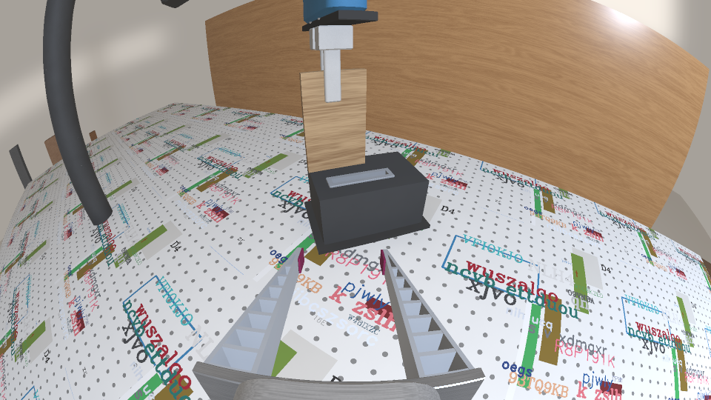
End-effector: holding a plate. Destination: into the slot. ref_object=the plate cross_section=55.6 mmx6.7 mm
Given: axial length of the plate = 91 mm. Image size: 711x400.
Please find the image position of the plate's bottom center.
(336, 166)
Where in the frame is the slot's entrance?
(360, 176)
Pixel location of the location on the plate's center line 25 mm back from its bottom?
(335, 142)
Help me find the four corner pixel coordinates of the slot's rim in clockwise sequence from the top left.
(331, 179), (385, 170), (388, 173), (333, 183)
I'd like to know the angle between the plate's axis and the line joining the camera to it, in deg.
62
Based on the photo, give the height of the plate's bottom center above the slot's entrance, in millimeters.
10.6
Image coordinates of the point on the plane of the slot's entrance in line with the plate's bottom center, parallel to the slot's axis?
(337, 175)
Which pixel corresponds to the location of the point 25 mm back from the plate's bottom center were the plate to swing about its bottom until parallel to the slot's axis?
(335, 142)
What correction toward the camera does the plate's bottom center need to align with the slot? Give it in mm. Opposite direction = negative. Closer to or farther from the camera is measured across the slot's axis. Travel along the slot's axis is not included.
1.6
